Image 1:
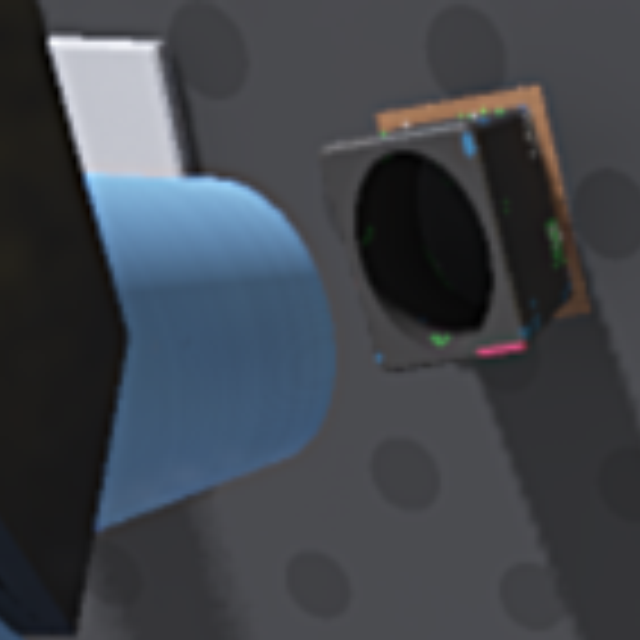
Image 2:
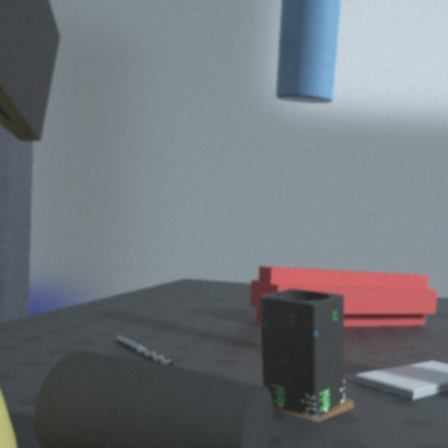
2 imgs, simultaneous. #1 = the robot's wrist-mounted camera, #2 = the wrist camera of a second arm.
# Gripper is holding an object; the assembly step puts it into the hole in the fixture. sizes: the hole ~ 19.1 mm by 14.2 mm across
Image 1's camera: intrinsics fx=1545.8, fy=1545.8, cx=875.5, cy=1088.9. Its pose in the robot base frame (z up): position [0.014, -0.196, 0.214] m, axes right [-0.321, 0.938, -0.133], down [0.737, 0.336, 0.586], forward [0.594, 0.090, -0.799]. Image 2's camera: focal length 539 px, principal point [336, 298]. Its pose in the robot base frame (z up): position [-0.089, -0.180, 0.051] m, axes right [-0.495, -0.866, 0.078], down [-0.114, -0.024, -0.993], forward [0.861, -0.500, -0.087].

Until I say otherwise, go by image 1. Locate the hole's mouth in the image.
[424, 253]
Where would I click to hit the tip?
[243, 326]
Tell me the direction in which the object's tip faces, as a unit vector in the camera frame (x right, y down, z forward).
[0.02, -0.49, 0.87]
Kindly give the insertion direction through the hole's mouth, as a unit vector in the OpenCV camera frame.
[-0.01, -0.57, 0.82]
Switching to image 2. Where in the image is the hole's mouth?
[302, 295]
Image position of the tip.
[303, 100]
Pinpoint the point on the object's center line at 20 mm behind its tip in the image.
[309, 24]
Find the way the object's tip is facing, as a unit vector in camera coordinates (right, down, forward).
[-0.09, 0.96, 0.25]
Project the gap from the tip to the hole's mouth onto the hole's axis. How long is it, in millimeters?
58.0 mm
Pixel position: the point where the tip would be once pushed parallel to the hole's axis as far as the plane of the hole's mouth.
[307, 296]
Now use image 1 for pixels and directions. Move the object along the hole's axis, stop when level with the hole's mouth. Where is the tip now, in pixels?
[419, 233]
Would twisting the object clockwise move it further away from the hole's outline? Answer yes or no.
Yes
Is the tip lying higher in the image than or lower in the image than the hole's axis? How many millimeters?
higher, 1.9 mm
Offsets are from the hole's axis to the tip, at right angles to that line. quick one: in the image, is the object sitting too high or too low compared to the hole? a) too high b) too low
a
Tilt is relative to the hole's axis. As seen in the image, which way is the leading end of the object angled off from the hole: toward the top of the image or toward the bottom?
bottom
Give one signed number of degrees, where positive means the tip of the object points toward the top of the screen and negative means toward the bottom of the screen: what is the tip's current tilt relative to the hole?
-6
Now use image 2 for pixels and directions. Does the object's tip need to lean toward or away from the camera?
It needs to lean toward the camera.
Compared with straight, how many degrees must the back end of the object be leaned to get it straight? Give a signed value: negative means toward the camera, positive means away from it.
+3°
